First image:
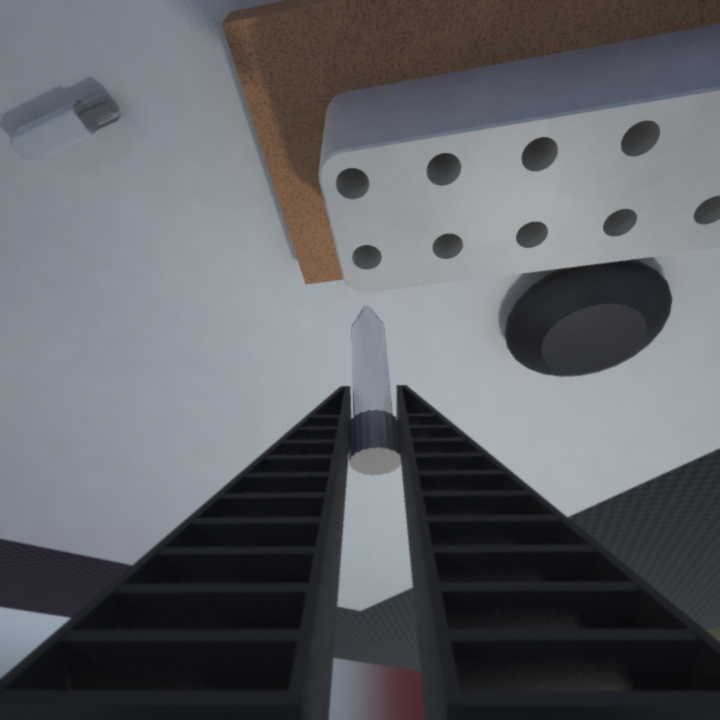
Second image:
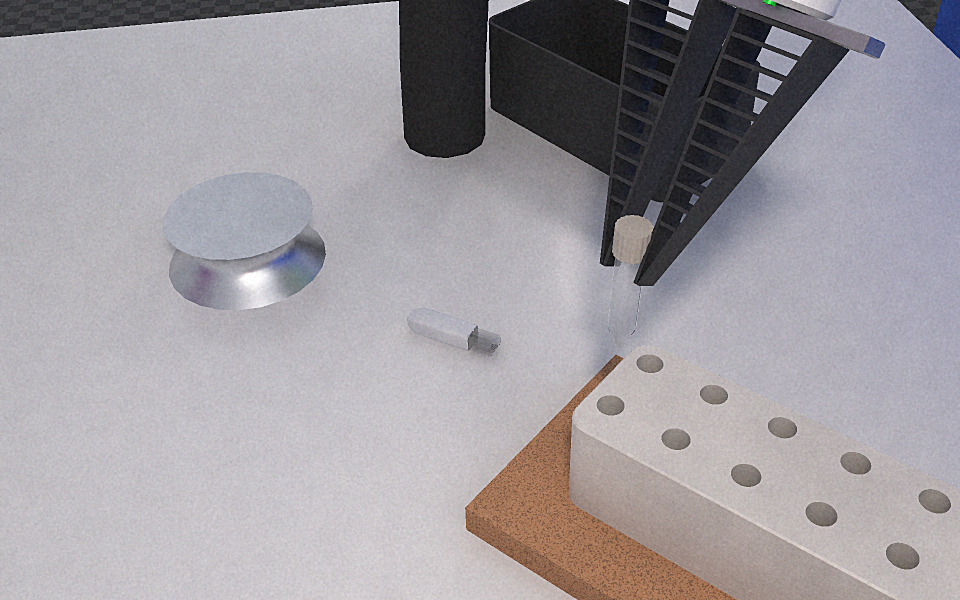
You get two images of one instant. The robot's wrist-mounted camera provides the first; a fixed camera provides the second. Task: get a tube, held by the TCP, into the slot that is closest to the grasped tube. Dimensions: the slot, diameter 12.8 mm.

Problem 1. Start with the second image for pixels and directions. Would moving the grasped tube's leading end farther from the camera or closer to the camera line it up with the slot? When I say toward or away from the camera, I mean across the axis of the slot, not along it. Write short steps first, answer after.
The second image: tip at (619, 345), slot at (610, 405)
The first image: tip at (366, 308), slot at (366, 257)
Let g be the gap along the axis, d the offset away from the second image's camera, and s the offset to the right in the second image
s ≈ 1.7 mm
In the second image it looks 26.5 mm out along the axis: 0.69 g + 0.72 d = 26.5
In the first image it looks 18.8 mm out along the axis: 0.59 g - 0.63 d - 0.5 s = 18.8
Solving: g = 35.9 mm, d = 2.4 mm
Answer: Closer

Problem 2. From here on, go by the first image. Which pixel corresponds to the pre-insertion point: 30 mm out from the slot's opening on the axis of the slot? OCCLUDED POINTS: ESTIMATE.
(367, 304)

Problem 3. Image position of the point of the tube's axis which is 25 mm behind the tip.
(369, 357)

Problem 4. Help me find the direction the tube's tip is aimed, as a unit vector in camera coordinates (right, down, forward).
[-0.03, -0.74, 0.67]

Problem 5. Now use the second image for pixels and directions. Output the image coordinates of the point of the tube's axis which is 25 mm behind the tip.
(624, 302)

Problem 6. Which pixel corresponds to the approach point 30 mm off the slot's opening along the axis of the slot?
(614, 357)

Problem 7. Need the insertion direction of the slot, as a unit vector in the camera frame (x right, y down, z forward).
[0.02, 0.76, 0.65]

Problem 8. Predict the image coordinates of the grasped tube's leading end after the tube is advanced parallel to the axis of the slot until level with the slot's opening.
(614, 401)

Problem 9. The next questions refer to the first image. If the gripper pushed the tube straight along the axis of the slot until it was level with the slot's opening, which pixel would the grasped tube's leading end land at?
(366, 251)

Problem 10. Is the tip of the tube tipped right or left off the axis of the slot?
Left
